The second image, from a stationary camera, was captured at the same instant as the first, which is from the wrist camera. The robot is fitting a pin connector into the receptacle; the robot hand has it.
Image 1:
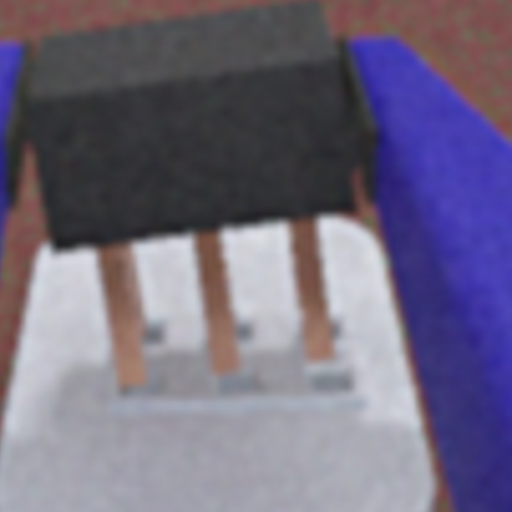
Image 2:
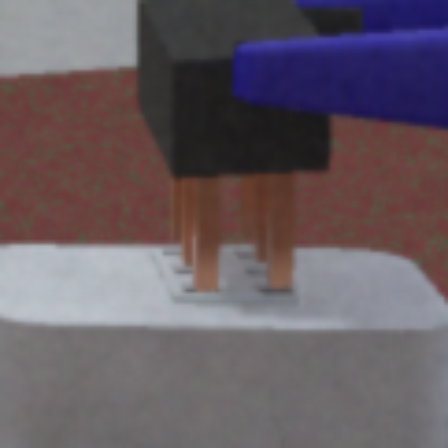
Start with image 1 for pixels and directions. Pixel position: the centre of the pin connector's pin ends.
(224, 342)
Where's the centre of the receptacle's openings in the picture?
(234, 354)
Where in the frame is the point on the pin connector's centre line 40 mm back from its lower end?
(181, 55)
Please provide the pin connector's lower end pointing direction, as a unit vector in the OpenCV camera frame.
[0.14, 0.95, 0.29]
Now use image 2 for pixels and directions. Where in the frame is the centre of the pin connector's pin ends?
(230, 260)
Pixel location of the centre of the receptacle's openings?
(225, 270)
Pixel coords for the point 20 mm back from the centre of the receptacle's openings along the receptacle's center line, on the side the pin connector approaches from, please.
(231, 154)
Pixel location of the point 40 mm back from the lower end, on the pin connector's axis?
(231, 31)
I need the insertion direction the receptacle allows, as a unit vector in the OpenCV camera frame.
[0.00, 0.97, 0.22]
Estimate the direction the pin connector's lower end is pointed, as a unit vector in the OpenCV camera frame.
[0.07, 0.94, 0.32]
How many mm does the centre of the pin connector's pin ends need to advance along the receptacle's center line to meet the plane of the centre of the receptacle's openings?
2.1 mm
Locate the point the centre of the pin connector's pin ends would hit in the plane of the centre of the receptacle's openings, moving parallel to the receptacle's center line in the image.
(229, 272)
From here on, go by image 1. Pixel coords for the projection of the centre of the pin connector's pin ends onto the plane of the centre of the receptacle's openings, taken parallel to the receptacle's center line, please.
(224, 356)
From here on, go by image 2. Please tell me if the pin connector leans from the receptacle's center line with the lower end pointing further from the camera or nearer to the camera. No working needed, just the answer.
Further
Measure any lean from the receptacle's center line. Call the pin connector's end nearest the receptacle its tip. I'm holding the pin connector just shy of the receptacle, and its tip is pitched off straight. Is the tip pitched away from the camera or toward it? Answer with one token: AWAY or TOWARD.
AWAY
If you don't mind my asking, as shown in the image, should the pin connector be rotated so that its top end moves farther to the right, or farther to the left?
Its top end should move 2° farther to the right.
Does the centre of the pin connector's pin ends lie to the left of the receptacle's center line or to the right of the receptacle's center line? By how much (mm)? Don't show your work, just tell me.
Right, 0.7 mm
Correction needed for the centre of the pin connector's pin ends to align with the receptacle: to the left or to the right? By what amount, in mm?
Left, 0.7 mm
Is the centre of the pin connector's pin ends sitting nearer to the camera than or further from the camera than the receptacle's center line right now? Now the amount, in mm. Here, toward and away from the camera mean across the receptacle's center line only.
Nearer, 1.2 mm
